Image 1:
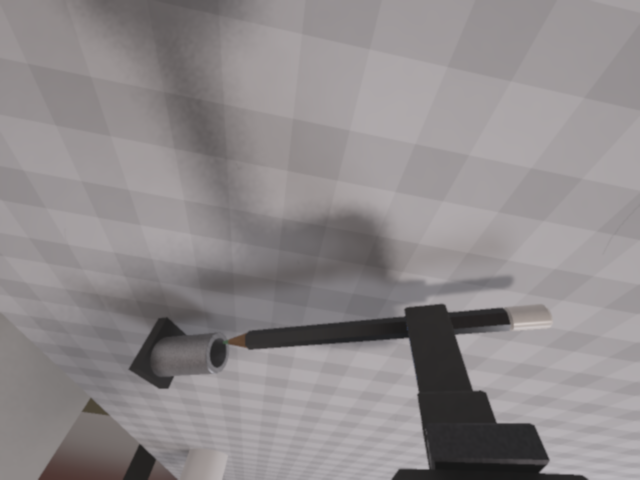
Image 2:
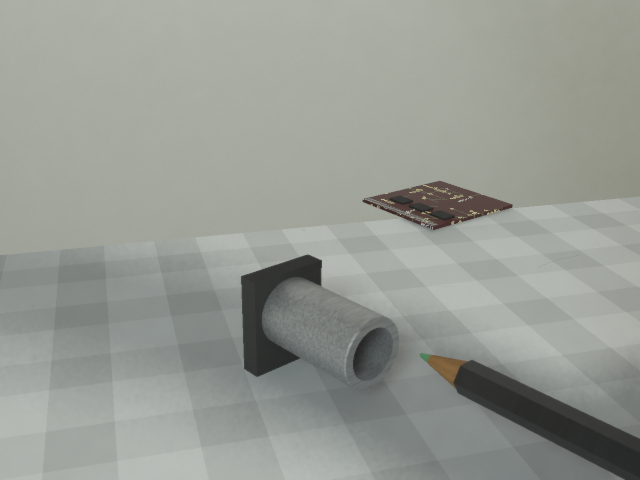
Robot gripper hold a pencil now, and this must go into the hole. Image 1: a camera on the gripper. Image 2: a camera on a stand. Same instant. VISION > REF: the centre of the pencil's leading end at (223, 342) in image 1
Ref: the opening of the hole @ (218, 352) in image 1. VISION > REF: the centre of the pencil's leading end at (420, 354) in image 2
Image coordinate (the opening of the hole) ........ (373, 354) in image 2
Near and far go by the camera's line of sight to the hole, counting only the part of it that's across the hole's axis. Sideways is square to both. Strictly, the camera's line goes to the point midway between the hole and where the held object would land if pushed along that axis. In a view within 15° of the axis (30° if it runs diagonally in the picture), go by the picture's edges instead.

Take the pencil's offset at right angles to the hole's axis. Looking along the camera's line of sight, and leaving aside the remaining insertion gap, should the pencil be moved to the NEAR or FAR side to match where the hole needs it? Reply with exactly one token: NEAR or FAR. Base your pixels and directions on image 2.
NEAR

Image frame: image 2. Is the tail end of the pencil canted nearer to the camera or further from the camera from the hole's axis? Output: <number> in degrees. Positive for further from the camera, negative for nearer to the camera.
0

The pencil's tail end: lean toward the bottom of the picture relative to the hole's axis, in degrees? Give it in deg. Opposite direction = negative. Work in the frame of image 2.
0

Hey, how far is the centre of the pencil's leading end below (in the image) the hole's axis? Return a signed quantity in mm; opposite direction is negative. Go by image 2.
-6

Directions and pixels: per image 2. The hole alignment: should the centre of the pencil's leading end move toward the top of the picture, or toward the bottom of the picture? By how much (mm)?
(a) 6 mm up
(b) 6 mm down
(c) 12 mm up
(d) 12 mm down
b
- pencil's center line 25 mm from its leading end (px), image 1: (266, 338)
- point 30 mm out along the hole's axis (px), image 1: (268, 348)
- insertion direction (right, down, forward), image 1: [-0.96, 0.16, 0.24]
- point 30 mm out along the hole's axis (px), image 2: (461, 400)
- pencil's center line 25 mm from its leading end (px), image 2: (496, 392)
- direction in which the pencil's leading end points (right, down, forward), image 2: [-0.67, -0.27, 0.69]
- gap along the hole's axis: 8 mm
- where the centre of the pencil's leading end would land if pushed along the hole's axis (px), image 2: (397, 343)
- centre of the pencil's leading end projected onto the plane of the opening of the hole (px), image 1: (209, 343)

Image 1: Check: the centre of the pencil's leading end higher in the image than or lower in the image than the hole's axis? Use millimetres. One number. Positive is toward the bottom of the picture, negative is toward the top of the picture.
-5

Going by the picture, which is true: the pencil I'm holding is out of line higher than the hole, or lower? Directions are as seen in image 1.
higher
